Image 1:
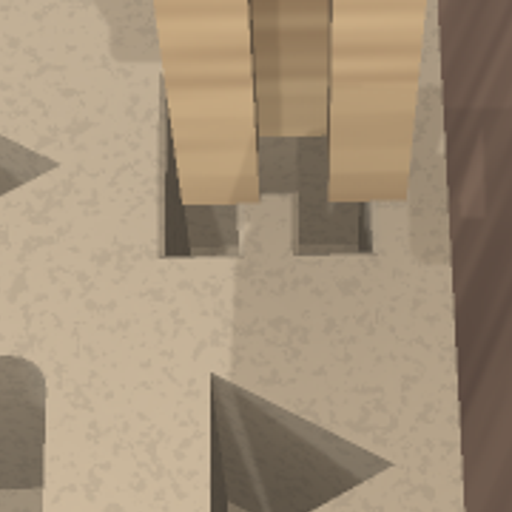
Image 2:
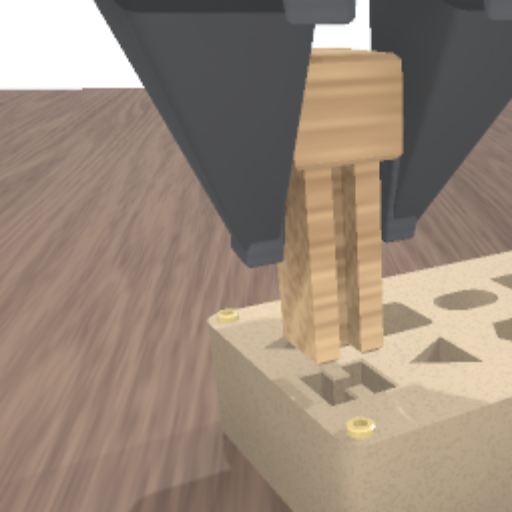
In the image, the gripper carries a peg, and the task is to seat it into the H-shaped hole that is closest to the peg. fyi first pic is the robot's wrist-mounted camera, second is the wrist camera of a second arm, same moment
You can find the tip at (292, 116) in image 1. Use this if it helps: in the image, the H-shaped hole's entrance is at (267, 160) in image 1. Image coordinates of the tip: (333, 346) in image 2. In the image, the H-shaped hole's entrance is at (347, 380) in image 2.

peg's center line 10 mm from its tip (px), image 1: (290, 24)
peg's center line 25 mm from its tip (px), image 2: (327, 236)
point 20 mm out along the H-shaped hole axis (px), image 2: (343, 298)
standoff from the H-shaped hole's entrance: 8 mm
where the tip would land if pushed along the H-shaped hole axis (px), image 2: (335, 379)
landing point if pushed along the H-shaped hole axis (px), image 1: (293, 182)
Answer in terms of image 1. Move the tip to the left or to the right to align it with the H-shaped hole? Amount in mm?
left, 2 mm
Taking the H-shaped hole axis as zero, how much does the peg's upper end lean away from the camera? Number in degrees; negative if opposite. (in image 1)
0
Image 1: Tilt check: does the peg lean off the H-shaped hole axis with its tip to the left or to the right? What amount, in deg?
0°
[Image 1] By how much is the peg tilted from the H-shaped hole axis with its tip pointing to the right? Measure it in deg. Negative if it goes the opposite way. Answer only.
0
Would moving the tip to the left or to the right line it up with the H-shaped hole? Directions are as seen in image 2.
right
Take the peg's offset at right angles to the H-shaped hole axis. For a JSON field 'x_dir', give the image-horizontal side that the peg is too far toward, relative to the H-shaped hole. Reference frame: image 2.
left
